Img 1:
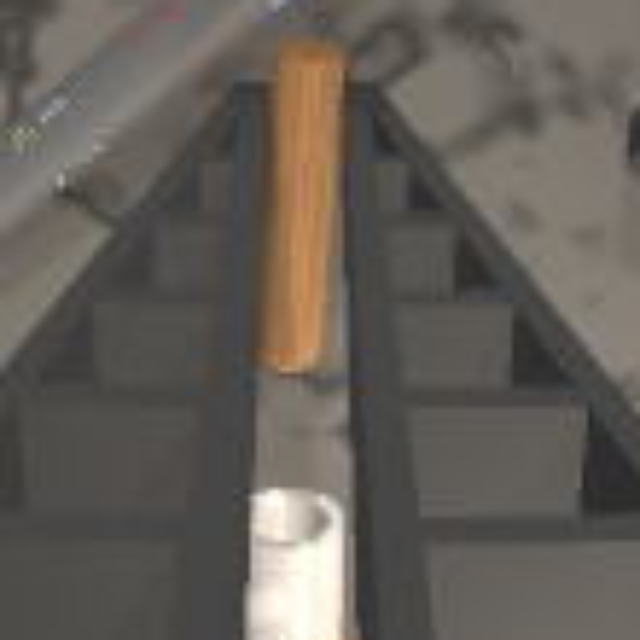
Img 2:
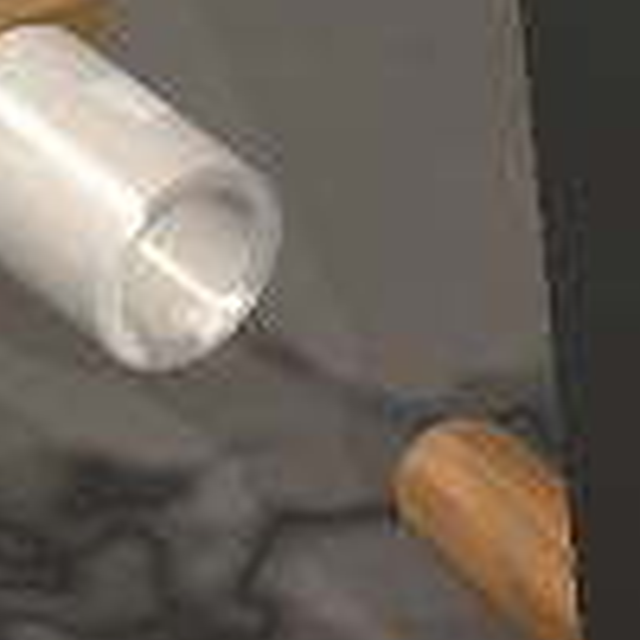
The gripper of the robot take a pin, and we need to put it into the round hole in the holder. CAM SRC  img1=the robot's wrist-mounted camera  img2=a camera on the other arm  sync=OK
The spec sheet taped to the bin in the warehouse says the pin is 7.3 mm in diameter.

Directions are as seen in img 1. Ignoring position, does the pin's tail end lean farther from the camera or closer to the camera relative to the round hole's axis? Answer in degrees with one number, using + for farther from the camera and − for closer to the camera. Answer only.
1
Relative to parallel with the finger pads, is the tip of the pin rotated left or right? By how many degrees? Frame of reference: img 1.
left, 3°
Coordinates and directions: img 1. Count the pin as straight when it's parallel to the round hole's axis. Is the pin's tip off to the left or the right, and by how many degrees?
The left, 3°
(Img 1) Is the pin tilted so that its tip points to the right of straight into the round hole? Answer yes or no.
no
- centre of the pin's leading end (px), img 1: (288, 368)
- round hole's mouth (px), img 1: (288, 516)
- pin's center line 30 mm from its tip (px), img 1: (306, 111)
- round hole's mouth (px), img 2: (194, 271)
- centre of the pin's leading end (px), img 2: (424, 452)
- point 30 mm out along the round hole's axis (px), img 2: (556, 552)
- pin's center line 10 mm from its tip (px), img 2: (542, 557)
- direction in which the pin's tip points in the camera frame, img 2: [-0.55, -0.61, 0.58]
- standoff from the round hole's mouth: 20 mm
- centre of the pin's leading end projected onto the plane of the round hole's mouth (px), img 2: (194, 273)
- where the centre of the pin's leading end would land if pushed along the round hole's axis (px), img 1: (288, 515)
